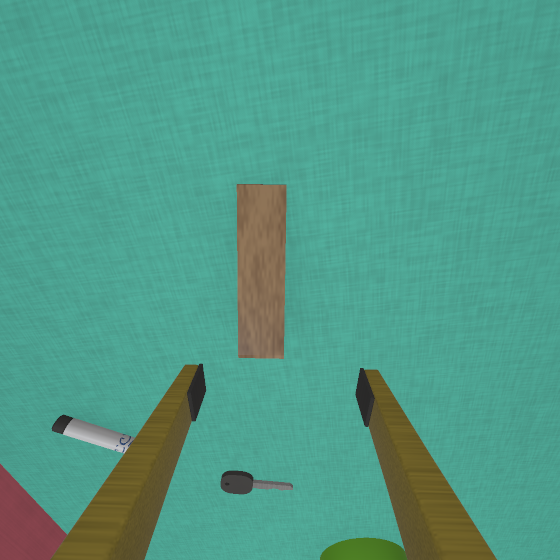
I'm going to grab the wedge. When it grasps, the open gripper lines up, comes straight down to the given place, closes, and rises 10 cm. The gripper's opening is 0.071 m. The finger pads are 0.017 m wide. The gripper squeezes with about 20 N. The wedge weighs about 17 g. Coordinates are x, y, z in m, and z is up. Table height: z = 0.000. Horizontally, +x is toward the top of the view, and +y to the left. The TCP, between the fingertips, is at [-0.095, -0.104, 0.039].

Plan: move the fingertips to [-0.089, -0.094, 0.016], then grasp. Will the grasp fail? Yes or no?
No
